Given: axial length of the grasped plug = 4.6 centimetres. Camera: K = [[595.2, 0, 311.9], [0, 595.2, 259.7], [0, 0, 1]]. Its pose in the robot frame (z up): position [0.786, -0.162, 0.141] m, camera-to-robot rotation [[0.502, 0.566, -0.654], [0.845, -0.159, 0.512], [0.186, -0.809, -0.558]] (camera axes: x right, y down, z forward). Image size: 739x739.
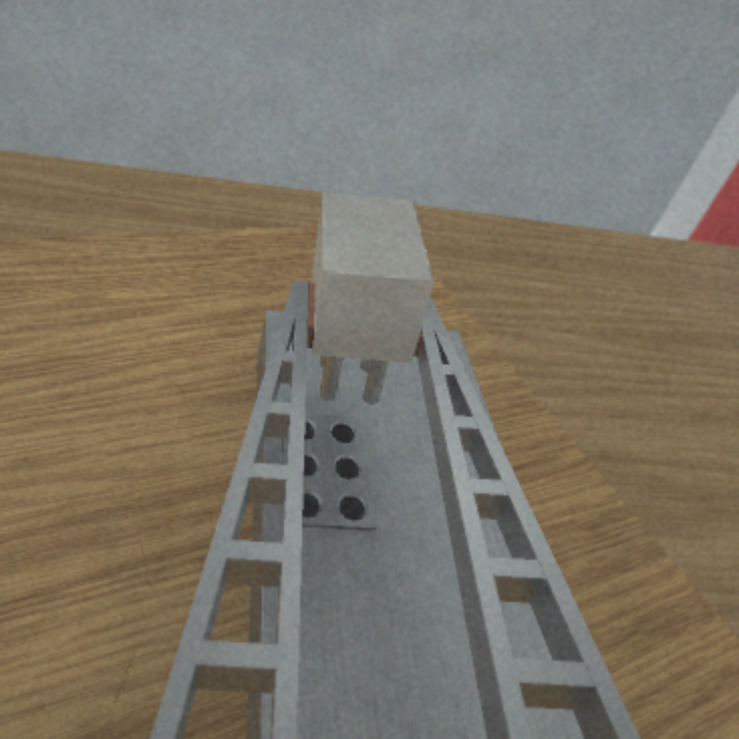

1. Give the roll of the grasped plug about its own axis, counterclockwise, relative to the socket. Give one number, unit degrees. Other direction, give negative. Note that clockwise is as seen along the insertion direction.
-4
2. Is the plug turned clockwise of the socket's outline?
Yes.
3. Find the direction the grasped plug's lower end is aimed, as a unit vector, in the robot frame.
[0.04, 0.08, -1.00]
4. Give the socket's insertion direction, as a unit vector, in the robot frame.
[0.00, 0.00, -1.00]
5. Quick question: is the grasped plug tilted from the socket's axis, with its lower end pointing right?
yes
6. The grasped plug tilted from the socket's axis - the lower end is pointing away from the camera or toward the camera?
away
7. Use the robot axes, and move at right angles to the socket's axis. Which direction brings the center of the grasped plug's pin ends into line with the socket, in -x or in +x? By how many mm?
18 mm +x
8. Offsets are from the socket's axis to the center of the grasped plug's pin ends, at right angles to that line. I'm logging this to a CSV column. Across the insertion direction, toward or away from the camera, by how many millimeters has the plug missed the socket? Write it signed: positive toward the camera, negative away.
-23
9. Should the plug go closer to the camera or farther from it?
Closer
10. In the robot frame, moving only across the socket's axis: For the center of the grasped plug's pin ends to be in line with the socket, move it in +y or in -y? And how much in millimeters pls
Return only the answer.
15 mm -y
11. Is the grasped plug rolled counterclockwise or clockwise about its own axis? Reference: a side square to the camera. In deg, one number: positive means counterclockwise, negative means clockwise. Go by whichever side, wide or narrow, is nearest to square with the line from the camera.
10
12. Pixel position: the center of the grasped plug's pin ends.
(347, 365)
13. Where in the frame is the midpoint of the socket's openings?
(326, 465)
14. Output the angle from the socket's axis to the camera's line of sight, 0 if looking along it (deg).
38
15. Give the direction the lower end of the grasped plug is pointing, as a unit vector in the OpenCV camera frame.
[-0.10, 0.82, 0.57]
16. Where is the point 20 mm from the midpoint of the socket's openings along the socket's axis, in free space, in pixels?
(342, 417)
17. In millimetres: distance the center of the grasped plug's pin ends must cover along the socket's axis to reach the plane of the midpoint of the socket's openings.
16 mm
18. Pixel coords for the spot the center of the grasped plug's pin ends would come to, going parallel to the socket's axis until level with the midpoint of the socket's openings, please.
(336, 403)
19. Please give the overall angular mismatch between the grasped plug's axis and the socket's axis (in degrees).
5
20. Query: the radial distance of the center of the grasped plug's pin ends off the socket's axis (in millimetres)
23
